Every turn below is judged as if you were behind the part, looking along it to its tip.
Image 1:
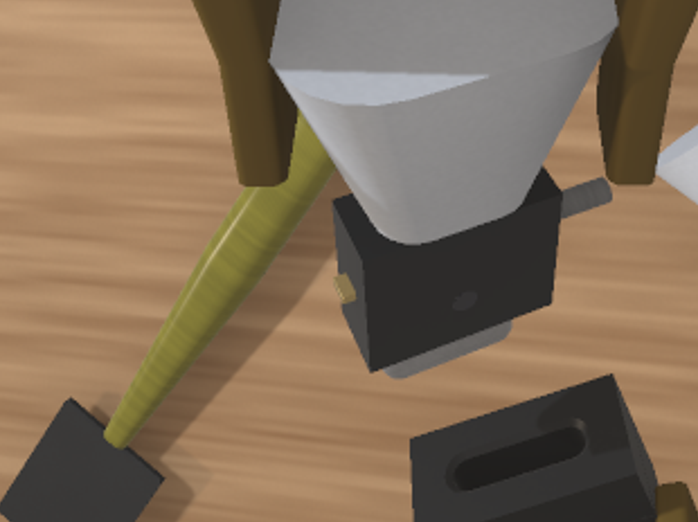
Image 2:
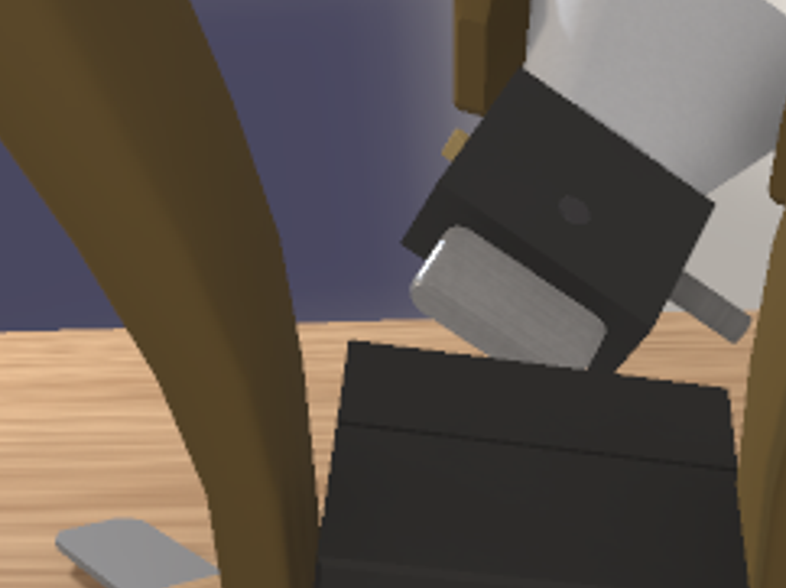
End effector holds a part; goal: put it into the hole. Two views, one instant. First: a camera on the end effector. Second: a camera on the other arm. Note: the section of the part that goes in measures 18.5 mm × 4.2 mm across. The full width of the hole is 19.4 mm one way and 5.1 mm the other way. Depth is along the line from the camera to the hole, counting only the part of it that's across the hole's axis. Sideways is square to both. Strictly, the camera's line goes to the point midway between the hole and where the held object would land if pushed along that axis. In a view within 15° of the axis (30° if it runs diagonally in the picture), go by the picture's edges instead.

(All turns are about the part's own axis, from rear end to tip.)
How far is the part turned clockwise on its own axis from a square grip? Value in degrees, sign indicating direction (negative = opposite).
-24
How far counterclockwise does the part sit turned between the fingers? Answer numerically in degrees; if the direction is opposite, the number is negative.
24
